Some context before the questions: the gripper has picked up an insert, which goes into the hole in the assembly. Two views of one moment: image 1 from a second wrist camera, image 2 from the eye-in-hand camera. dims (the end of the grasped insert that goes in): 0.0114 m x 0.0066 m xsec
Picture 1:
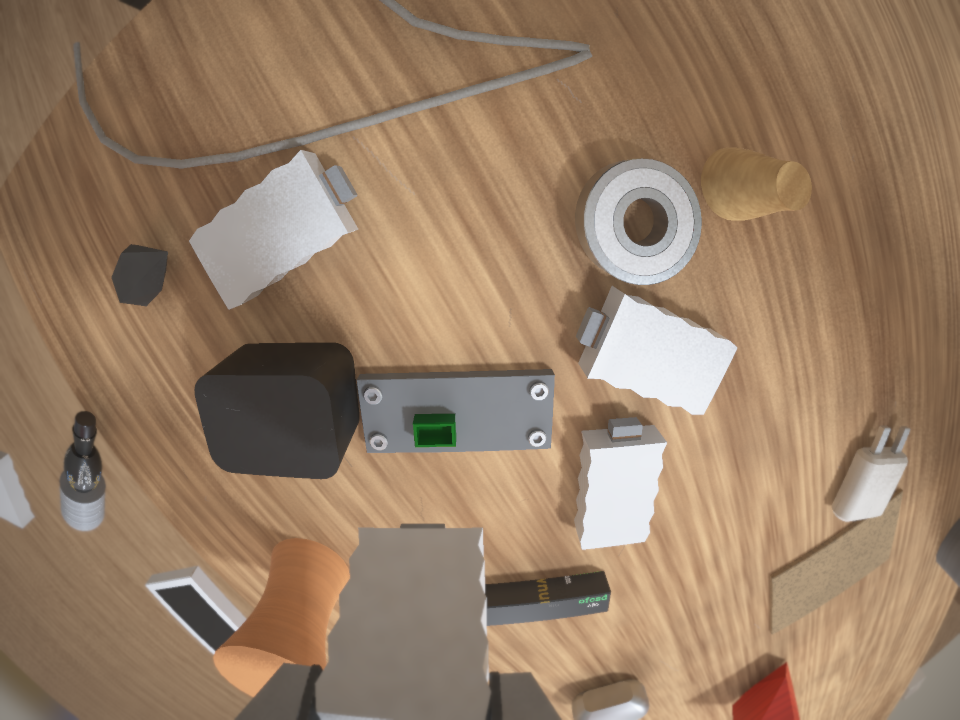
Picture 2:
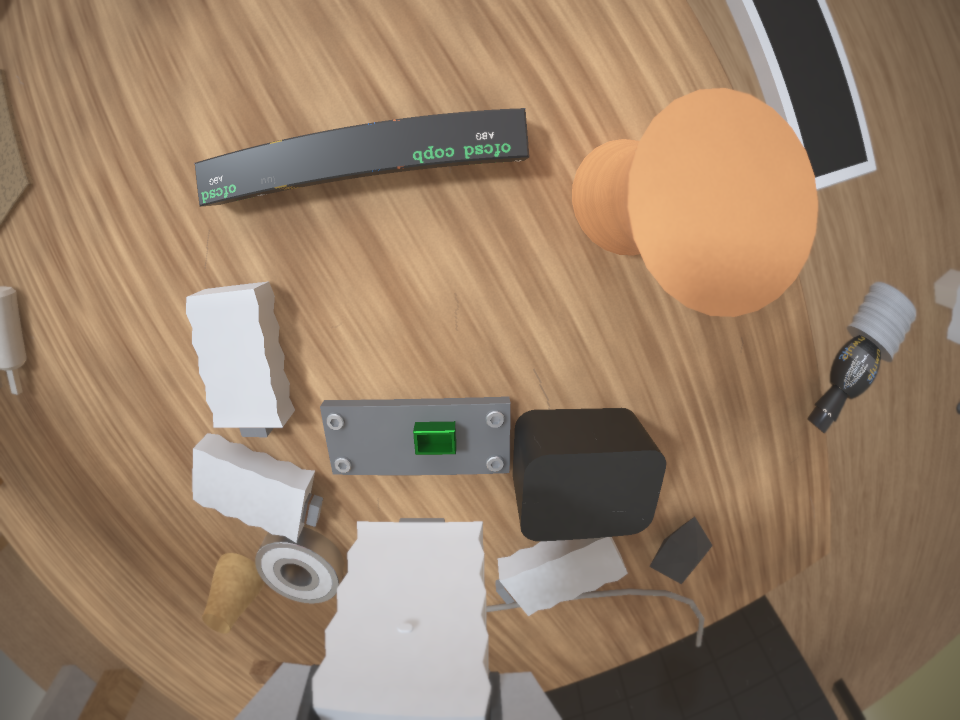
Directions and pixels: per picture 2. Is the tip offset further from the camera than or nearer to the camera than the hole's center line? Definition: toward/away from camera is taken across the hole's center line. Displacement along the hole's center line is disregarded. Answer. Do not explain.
nearer
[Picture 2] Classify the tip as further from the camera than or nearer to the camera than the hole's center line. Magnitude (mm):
2.5 mm nearer
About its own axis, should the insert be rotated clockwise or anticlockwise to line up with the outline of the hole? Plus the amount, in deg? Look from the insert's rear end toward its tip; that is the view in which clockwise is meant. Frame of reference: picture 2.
0.0°
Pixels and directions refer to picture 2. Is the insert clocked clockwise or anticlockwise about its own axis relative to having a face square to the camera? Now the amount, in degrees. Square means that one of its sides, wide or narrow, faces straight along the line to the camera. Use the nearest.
9.9° anticlockwise
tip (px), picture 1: (423, 532)
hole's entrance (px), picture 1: (434, 435)
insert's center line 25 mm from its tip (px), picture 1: (415, 606)
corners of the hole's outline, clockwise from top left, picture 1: (416, 426), (451, 426), (452, 444), (417, 444)
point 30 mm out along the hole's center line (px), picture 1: (428, 486)
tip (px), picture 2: (423, 527)
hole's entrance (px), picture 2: (434, 443)
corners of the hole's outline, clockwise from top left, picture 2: (416, 434), (451, 434), (452, 452), (418, 452)
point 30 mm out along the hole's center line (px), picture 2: (428, 495)
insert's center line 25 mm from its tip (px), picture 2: (415, 600)
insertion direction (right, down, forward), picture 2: [-0.03, -0.34, 0.94]
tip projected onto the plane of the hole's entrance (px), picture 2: (434, 437)
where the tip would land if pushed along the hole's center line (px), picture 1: (434, 442)
